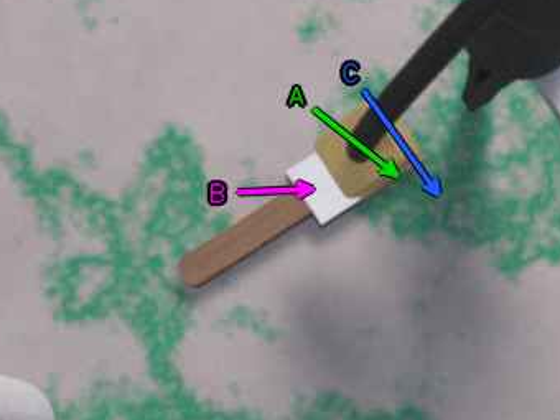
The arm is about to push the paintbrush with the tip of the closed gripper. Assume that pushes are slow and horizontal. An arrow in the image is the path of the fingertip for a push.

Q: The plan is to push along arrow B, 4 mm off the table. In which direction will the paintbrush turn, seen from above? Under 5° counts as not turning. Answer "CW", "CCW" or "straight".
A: straight
